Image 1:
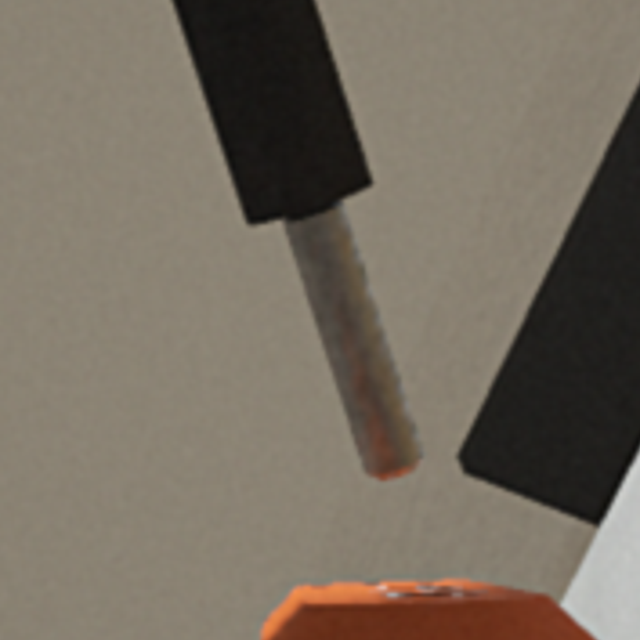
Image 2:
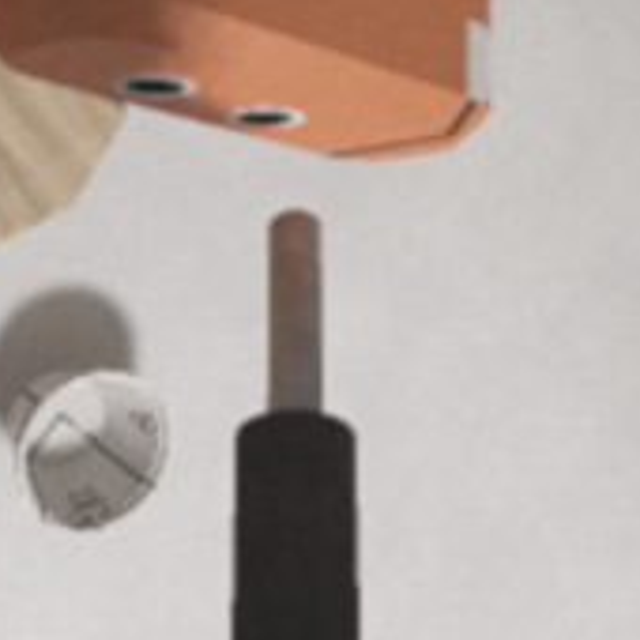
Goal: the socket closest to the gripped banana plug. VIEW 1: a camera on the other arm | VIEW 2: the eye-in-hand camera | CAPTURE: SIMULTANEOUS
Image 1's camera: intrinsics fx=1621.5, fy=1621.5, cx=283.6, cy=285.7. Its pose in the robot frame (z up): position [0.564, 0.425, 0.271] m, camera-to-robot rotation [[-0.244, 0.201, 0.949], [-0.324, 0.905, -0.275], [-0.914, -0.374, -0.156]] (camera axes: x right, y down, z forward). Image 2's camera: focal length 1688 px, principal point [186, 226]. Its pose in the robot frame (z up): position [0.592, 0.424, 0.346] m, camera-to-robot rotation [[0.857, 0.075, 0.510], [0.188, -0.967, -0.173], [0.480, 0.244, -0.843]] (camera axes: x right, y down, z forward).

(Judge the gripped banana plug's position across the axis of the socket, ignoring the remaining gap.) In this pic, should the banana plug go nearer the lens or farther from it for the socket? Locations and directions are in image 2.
Nearer

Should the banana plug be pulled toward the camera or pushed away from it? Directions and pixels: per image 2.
pulled

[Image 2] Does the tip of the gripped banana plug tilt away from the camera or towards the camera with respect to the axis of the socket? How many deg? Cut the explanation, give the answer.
Away, 24°

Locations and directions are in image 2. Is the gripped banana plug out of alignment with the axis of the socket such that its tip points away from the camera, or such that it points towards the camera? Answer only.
Away

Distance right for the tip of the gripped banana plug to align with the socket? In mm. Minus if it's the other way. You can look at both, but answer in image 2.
-2.3

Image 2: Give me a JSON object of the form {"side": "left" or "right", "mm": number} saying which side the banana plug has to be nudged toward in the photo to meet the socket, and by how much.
{"side": "left", "mm": 2.3}
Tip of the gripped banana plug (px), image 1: [397, 471]
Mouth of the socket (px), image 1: [415, 588]
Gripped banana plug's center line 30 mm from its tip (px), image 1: [249, 16]
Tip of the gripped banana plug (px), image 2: [295, 219]
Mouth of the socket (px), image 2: [265, 117]
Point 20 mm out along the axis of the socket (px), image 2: [259, 388]
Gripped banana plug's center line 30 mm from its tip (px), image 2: [295, 605]
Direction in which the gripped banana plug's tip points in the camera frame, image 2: [0.04, -0.83, 0.56]
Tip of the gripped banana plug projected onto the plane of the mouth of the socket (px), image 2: [296, 122]
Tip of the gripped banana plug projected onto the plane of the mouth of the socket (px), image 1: [402, 587]
